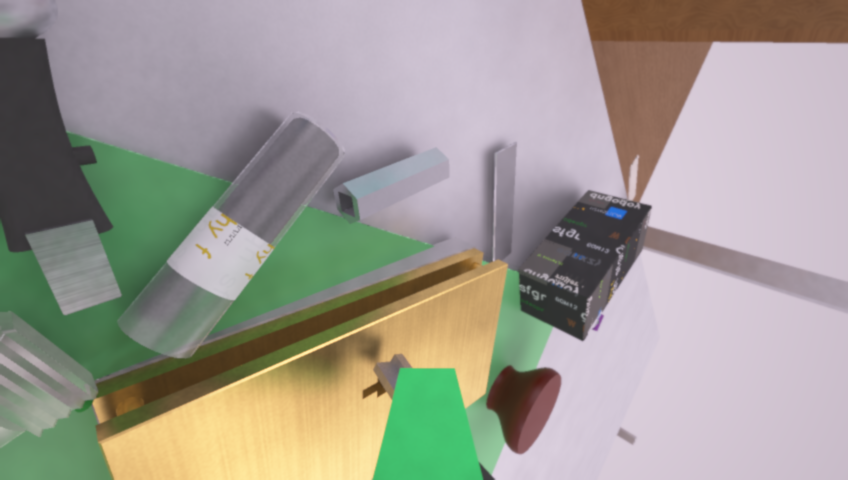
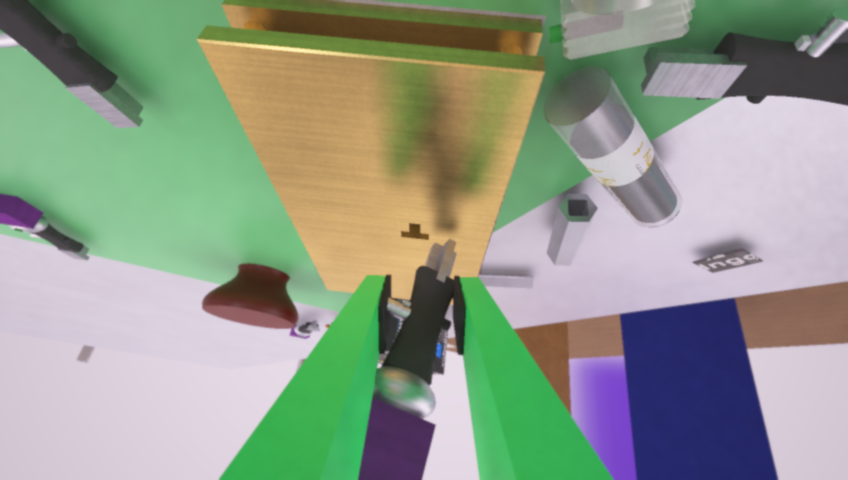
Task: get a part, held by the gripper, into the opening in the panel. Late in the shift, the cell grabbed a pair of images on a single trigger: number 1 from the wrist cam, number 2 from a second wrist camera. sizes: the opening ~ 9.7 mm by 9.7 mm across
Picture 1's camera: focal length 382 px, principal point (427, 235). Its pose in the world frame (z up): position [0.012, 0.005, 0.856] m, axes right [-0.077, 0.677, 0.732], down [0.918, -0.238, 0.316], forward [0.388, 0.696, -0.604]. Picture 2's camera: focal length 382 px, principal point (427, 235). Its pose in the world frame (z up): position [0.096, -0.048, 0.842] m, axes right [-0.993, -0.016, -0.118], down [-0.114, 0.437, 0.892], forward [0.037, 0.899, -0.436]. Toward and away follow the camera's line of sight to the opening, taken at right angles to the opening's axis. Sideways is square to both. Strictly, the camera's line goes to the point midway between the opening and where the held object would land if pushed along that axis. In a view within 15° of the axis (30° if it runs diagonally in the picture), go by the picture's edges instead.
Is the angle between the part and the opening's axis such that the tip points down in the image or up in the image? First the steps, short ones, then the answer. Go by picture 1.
Tip at (385, 364)
10 mm back along its center line: (402, 390)
If it were straight, that would be at (406, 384)
The difference has a component of 7.1 px down in the image
At about 3.7 px/mm, that's 7.1 / 3.7 = 1.9 mm
Its tail end leans asin(1.9 / 10) = 11° that way, so its tip points up in the image
Answer: Up

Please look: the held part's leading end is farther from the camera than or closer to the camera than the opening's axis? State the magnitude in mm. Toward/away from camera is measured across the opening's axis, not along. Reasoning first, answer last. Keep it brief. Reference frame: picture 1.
Picture 1: tip at (385, 364), opening at (375, 387)
Picture 2: tip at (447, 245), opening at (414, 231)
Let g be the gap along the axis, d the offset away from picture 1's camera, and s the offset downward in picture 1
s ≈ -6.9 mm
In picture 1 it looks -2.4 mm out along the axis: 0.82 g + 0.57 d + 0.02 s = -2.4
In picture 2 it looks 11.5 mm across the axis (right is positive): -0.79 d - 0.61 s = 11.5
Solving: g = 3.7 mm, d = -9.2 mm
Answer: 9.2 mm closer

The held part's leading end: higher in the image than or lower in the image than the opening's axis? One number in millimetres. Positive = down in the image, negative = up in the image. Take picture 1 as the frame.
-6.9

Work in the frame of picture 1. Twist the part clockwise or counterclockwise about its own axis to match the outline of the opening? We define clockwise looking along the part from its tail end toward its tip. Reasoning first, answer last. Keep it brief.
Across its tip, its midline runs from (379, 374) to (391, 354)
Matched to the opening, that would run from (383, 373) to (387, 355)
So it's rolled about 21° clockwise
Answer: Counterclockwise
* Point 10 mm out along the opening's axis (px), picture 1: (394, 407)
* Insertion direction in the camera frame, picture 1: [-0.67, -0.34, 0.66]
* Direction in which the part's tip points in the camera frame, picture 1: [-0.56, -0.51, 0.66]
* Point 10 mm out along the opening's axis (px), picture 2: (410, 257)
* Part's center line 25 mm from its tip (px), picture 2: (426, 311)
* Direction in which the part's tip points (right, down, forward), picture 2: [0.28, -0.75, 0.60]
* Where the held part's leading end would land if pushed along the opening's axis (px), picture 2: (448, 236)
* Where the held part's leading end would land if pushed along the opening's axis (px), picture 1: (378, 358)
